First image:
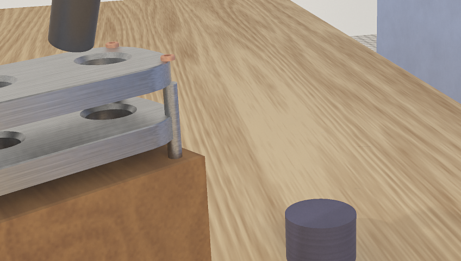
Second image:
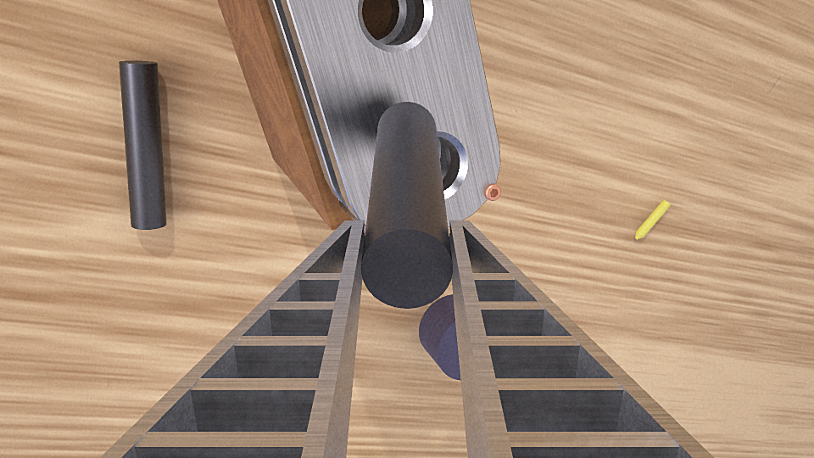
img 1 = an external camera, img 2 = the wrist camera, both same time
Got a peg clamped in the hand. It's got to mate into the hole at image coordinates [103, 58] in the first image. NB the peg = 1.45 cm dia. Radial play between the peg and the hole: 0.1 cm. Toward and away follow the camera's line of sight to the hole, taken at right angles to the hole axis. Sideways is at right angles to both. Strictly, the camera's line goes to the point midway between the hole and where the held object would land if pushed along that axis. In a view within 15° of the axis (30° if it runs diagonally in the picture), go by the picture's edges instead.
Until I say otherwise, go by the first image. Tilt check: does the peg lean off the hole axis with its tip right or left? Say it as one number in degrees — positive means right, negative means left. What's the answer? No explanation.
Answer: -12
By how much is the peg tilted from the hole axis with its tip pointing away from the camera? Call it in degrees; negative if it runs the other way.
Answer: 18
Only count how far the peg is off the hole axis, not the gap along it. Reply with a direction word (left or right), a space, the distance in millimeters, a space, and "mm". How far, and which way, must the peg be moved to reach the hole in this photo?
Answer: right 9.6 mm
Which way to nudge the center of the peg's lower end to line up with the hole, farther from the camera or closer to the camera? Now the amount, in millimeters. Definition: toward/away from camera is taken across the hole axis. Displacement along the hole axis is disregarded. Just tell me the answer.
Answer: farther, 14.3 mm
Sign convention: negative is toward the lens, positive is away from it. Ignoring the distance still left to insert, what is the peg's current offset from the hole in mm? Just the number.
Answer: -14.3
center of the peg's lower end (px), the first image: [71, 41]
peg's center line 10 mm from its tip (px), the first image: [74, 12]
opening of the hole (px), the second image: [434, 167]
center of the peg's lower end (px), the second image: [406, 130]
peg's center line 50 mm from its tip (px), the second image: [406, 219]
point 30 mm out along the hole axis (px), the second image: [484, 196]
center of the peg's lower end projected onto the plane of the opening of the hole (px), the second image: [394, 123]
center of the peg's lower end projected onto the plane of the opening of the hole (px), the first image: [74, 70]
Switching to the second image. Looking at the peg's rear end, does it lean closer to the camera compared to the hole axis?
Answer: yes
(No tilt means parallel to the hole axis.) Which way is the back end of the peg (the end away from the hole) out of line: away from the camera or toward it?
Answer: Toward it
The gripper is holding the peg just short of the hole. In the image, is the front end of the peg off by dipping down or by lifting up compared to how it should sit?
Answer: up
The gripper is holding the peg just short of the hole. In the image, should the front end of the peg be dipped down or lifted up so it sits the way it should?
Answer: down
